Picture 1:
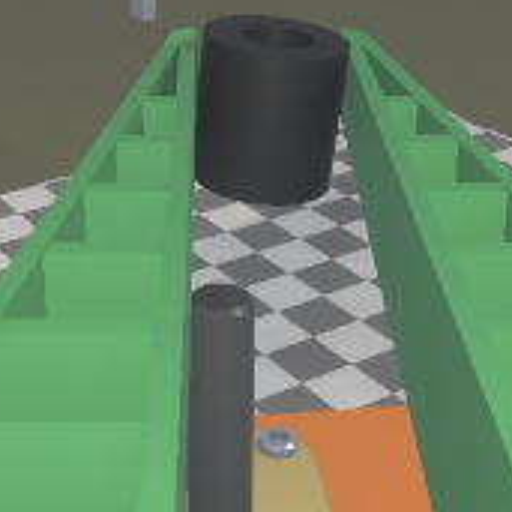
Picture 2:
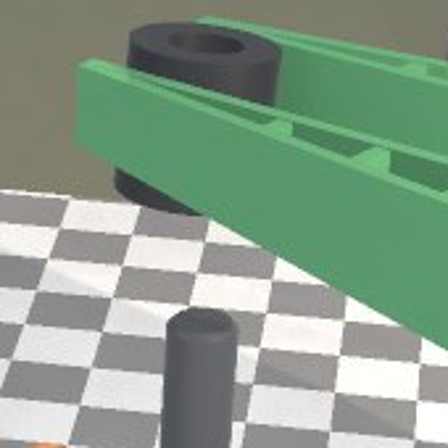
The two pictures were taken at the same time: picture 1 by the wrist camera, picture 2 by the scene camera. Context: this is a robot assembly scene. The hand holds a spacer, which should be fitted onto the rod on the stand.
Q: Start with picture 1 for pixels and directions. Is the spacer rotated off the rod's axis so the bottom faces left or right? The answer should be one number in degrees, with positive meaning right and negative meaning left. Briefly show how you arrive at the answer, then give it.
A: Bottom at [258, 176]
10 mm back along its center line: [268, 102]
If it were straight, that would be at [259, 102]
The difference has a component of 9.3 px right
At about 8.04 px/mm, that's 9.3 / 8.04 = 1.2 mm
Its rear end leans asin(1.2 / 10) = 7° that way, so its bottom points left
So: -7
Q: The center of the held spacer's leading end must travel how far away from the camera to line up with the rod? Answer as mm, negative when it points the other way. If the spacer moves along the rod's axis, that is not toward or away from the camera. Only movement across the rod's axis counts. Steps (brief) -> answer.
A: Picture 1: bottom at [258, 176], rod at [220, 296]
Picture 2: bottom at [187, 192], rod at [203, 320]
Let g be the gap along the axis, d the offset away from picture 1's camera, and s the offset to the right in picture 1
s ≈ 4.6 mm
In picture 1 it looks 14.9 mm out along the axis: 0.87 g + 0.49 d - 0.01 s = 14.9
In picture 2 it looks -2.8 mm across the axis (right is positive): -0.78 d + 0.63 s = -2.8
Solving: g = 13.1 mm, d = 7.3 mm
So: -7.3
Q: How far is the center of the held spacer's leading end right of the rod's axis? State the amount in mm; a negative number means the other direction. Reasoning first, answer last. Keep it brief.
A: Bottom at [258, 176], rod at [220, 296]
Gap along the axis ≈ 13.0 mm
Pushed straight on, it lands at [257, 268]
Its miss has a component of 36.4 px right
Scale that way ≈ 7.86 px/mm
Offset = 36.4 / 7.86 = 4.6 mm
So: +4.6
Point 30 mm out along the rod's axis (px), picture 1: [220, 68]
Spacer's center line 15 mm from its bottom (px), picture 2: [202, 73]
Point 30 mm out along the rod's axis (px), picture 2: [218, 87]
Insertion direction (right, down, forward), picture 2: [-0.03, 0.90, 0.44]
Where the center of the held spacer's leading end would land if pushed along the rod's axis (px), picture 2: [182, 289]
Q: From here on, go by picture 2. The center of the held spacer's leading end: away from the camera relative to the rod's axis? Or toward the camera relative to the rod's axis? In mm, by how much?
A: Away, 8.3 mm
